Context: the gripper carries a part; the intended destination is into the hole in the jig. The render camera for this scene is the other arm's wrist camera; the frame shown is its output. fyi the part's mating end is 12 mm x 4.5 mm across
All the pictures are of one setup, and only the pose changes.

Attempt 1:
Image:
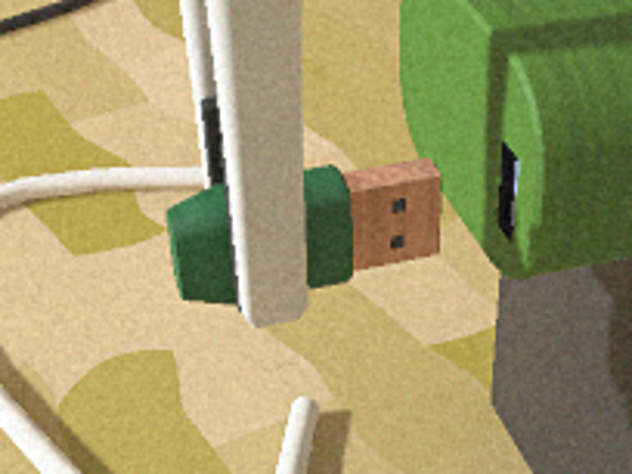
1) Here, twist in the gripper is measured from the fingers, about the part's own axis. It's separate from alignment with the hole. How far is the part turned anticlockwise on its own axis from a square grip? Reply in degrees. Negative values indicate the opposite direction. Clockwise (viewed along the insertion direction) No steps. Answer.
0
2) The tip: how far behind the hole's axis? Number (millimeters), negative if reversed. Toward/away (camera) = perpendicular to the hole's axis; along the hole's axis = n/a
0.0
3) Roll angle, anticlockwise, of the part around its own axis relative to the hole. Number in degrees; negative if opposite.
0
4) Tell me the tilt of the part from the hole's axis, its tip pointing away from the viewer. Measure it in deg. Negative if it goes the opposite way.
0

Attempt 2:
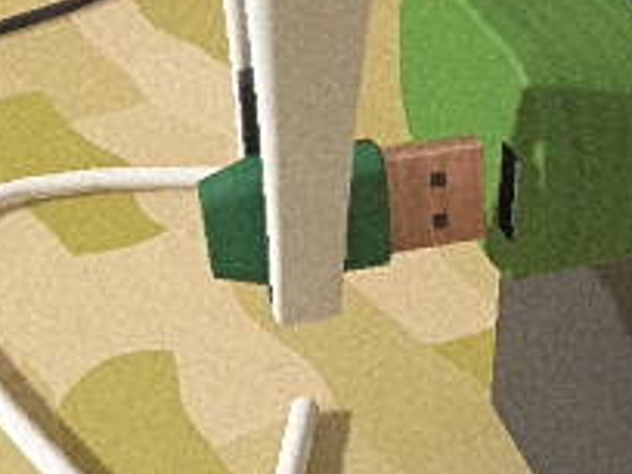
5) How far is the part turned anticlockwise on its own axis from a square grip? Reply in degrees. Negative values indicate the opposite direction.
30
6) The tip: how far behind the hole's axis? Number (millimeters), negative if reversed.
-8.0
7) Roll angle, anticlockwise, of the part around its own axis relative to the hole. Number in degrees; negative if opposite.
10
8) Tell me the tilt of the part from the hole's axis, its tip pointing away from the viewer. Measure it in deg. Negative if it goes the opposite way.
-5

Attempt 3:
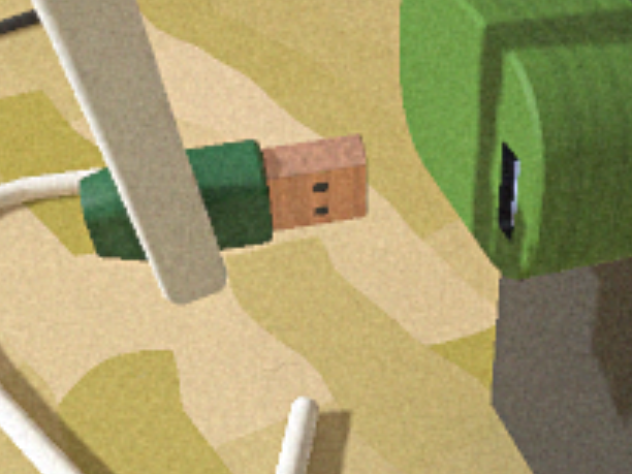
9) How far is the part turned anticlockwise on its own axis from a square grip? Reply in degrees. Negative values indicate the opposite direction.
-22
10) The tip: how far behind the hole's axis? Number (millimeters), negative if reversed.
-2.7
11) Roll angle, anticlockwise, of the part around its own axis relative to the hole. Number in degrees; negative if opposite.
-25
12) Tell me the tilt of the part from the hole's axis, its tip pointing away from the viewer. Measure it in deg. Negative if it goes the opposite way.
-8

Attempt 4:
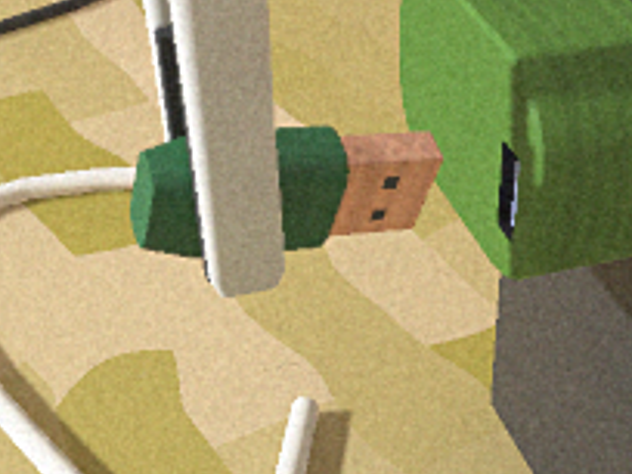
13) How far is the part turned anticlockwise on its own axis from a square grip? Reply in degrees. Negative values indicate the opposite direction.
-21
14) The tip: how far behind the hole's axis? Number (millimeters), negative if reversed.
-10.8
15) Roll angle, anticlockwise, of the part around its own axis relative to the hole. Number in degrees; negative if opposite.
-17
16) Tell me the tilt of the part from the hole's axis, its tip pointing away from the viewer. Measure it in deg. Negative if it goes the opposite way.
10

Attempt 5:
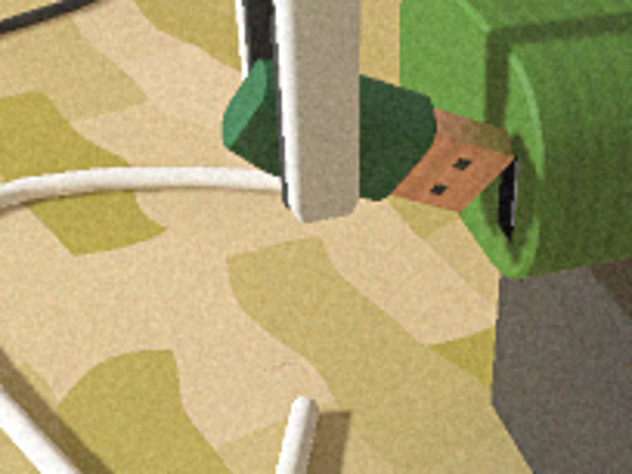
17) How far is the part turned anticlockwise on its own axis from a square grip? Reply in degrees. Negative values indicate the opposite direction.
-23
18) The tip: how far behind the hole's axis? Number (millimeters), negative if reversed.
-2.2
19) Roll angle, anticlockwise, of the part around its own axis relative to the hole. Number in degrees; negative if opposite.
-23
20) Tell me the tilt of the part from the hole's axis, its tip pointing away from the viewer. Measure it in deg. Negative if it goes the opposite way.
16

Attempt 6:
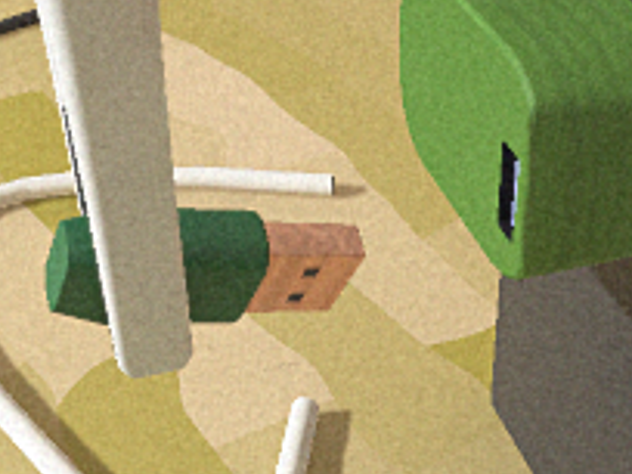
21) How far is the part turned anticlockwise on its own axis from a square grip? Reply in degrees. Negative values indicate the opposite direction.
-21
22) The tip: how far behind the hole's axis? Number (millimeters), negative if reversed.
-8.6
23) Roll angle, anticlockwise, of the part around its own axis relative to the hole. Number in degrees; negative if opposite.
-23
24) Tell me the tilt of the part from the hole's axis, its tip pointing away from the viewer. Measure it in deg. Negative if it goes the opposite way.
13
